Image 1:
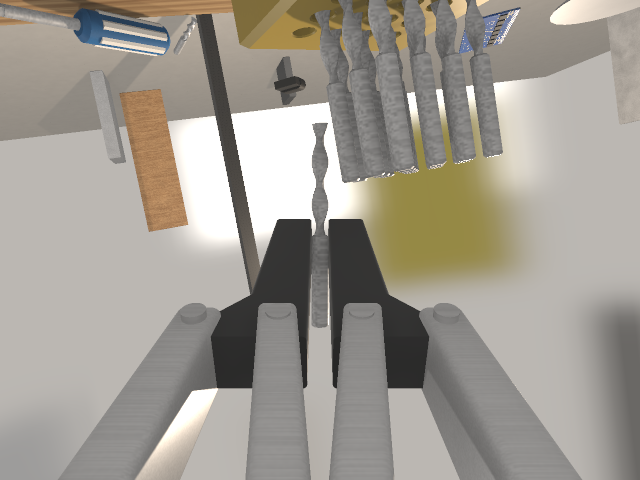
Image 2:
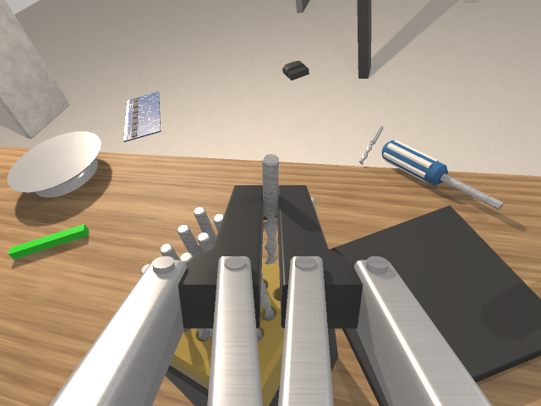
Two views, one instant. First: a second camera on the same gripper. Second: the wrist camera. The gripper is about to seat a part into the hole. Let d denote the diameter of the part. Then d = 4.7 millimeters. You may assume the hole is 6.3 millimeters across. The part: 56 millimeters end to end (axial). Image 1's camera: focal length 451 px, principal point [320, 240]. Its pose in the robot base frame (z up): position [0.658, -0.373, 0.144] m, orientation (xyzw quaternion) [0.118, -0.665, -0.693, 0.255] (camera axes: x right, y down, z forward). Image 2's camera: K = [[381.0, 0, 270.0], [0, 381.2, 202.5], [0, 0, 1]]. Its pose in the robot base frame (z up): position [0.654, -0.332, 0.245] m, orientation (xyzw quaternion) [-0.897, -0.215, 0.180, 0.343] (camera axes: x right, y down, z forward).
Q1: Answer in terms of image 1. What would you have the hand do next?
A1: Tilt the part's back end 10° right and 6° to the far side, pivoting on its leading end. Then slide it straight in.
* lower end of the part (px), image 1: [319, 123]
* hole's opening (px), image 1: [304, 32]
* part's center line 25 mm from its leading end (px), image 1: [319, 214]
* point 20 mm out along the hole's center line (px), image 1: [317, 107]
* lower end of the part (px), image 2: [270, 261]
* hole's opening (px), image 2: [280, 294]
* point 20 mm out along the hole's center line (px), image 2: [272, 267]
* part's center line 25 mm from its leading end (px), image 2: [270, 223]
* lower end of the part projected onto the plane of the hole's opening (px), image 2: [280, 294]
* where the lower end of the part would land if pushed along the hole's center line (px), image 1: [304, 32]
